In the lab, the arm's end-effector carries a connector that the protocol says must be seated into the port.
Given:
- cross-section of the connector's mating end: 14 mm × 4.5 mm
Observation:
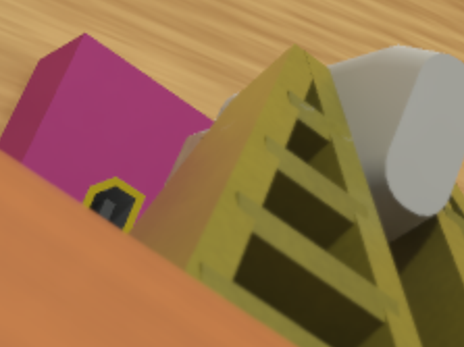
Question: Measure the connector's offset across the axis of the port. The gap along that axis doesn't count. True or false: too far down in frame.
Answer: False
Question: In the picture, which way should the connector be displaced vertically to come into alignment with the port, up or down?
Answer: Down
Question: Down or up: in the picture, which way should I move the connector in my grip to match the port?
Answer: down
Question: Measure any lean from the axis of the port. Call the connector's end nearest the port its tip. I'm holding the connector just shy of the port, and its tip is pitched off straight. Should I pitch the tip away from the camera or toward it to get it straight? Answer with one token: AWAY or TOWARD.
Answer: TOWARD
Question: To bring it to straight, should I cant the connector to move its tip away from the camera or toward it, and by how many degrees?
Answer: Tip toward the camera, 3°
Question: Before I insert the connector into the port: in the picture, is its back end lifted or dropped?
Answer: Dropped
